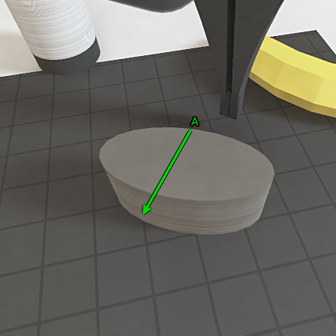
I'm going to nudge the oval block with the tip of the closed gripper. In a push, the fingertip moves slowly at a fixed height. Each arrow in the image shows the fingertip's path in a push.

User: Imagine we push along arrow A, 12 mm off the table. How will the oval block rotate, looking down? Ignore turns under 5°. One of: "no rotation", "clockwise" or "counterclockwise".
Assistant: counterclockwise
